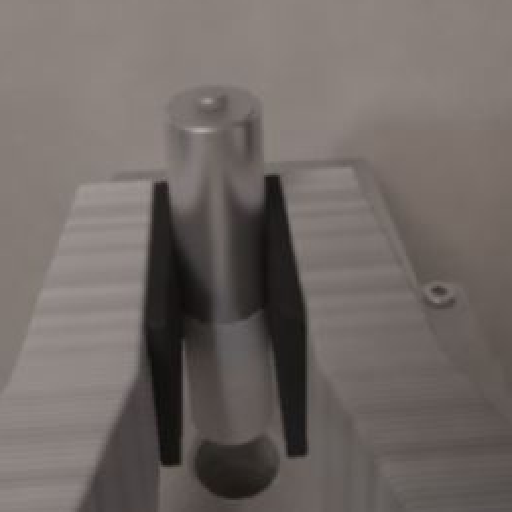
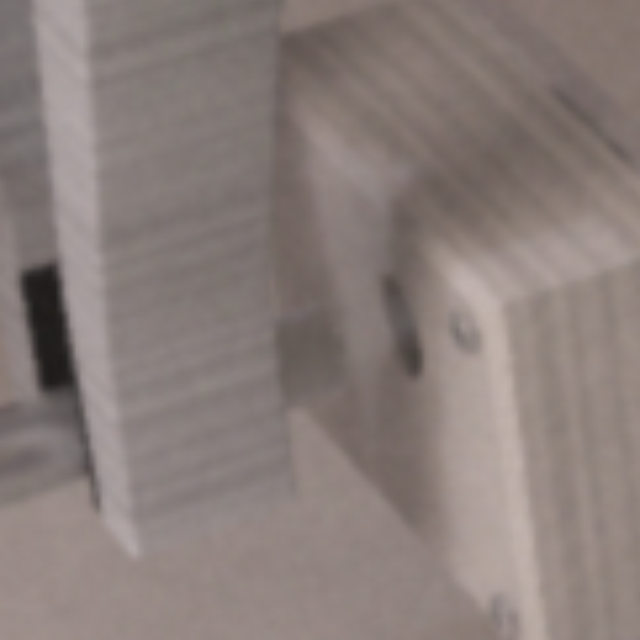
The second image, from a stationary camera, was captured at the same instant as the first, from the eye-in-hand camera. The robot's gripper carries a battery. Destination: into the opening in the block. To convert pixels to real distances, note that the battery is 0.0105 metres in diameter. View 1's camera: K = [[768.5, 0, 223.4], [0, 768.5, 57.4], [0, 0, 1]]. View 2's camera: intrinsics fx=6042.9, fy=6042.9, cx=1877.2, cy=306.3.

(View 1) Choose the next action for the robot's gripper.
It's lined up and straight, so guide it straight in.
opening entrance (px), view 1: (236, 456)
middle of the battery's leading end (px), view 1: (231, 412)
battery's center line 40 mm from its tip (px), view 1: (213, 137)
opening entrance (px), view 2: (398, 324)
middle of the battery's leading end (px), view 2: (331, 347)
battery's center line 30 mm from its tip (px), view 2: (74, 433)
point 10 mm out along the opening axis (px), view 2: (314, 352)
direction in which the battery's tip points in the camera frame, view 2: [0.81, -0.31, 0.50]
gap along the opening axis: 8.0 mm
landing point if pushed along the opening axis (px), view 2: (398, 325)
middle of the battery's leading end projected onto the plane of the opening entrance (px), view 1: (234, 456)
